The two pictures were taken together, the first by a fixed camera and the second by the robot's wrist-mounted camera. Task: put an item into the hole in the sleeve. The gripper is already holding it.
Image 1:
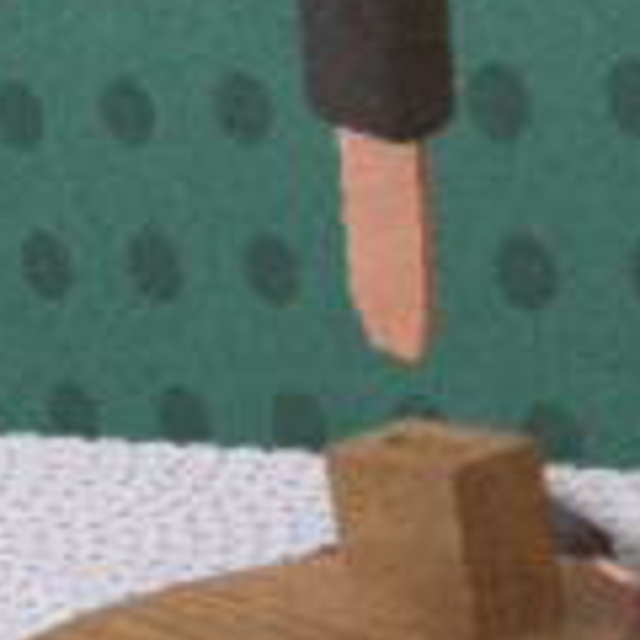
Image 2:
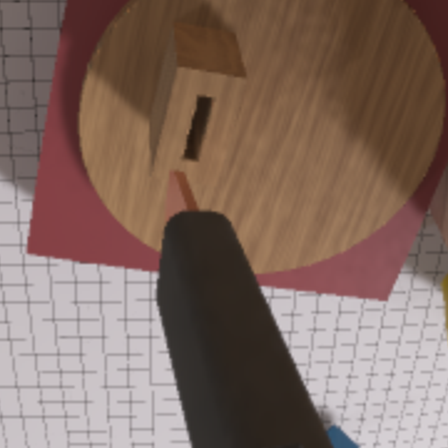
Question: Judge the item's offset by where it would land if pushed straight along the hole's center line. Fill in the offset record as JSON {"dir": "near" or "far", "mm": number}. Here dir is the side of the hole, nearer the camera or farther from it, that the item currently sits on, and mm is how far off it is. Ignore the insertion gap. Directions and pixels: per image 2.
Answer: {"dir": "far", "mm": 8.3}
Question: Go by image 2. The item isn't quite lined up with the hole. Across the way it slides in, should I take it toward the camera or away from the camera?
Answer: toward
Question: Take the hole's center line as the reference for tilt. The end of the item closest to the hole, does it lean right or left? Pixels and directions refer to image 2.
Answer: It leans left.
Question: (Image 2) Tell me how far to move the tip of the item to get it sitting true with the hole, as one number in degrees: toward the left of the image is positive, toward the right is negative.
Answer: -6°
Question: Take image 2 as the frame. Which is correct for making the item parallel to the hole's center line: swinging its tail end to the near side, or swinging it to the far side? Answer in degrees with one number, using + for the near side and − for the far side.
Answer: -11
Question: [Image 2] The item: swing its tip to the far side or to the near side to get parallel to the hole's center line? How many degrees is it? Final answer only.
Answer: Near side, 11°
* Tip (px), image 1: (396, 352)
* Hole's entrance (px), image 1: (429, 443)
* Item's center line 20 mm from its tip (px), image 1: (387, 217)
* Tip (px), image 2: (169, 190)
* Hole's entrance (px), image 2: (197, 129)
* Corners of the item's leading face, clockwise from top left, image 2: (169, 170), (174, 171), (169, 209), (164, 209)
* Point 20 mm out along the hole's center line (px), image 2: (204, 177)
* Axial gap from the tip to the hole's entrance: 10.6 mm
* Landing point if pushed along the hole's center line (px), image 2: (167, 164)
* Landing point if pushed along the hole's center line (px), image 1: (409, 426)
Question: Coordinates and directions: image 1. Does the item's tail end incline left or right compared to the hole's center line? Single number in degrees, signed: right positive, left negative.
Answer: 5
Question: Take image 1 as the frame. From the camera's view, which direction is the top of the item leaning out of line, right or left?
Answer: Right
